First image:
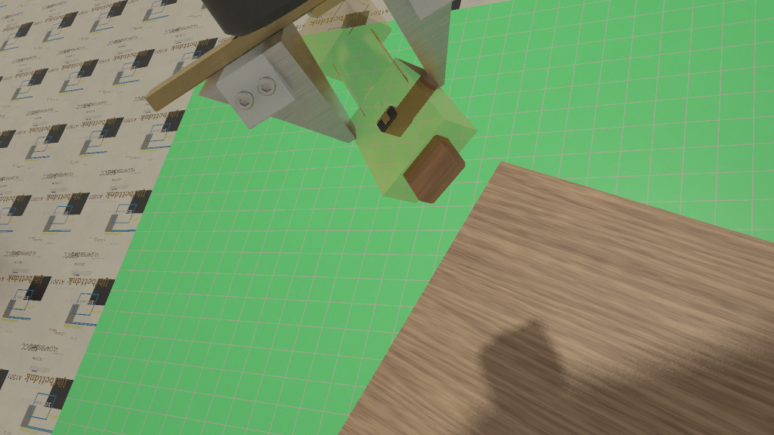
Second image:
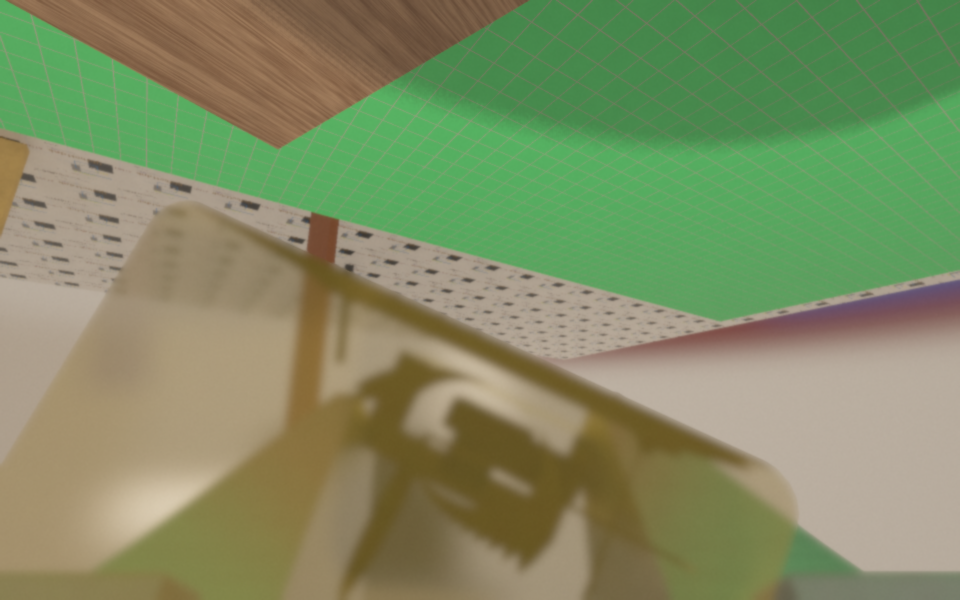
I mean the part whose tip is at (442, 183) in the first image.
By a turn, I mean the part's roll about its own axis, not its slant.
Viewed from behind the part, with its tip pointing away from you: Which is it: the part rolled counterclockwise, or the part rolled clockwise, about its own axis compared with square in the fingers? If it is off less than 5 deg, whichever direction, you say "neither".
Clockwise

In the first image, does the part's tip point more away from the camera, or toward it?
Toward
